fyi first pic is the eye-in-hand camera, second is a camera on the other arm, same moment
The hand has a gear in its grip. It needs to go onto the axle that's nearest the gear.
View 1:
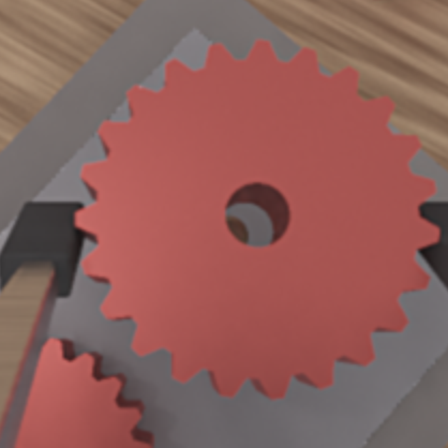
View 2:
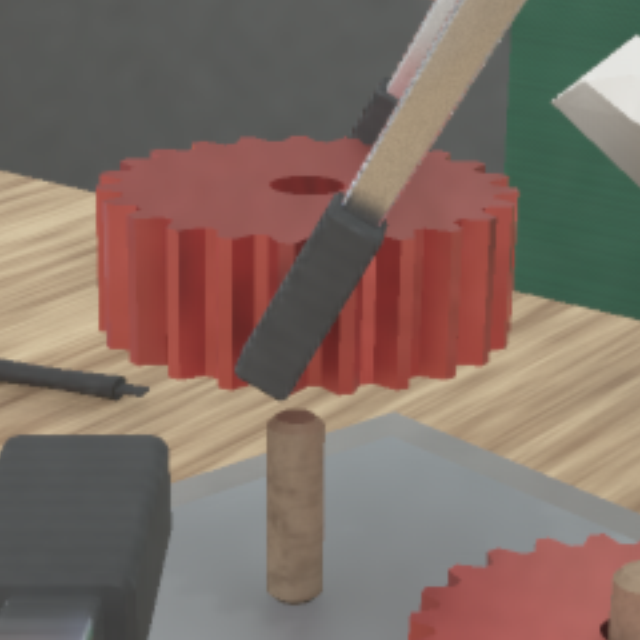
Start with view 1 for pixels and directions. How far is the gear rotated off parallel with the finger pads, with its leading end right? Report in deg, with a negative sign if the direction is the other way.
0
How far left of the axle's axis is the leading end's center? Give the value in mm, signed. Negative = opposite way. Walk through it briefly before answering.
Leading end at [244, 231], axle at [228, 234]
Gap along the axis ≈ 12.5 mm
Pushed straight on, it lands at [239, 239]
Its miss has a component of 10.5 px right
Scale that way ≈ 5.21 px/mm
Offset = 10.5 / 5.21 = 2.0 mm
=> -2.0
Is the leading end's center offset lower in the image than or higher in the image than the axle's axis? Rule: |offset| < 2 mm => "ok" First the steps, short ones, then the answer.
Leading end at [244, 231], axle at [228, 234]
Gap along the axis ≈ 12.5 mm
Pushed straight on, it lands at [239, 239]
Its miss has a component of 4.9 px down in the image
Scale that way ≈ 5.16 px/mm
Offset = 4.9 / 5.16 = 0.9 mm
=> ok
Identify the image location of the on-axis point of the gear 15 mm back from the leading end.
[254, 218]
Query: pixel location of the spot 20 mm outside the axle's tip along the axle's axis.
[236, 219]
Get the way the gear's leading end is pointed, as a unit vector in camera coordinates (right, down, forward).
[0.00, 0.12, 0.99]
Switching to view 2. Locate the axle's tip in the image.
[295, 416]
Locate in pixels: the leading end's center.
[305, 325]
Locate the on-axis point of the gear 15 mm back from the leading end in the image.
[306, 216]
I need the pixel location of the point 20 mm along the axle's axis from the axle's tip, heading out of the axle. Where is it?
[296, 276]
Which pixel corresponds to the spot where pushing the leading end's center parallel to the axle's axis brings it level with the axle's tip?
[304, 411]
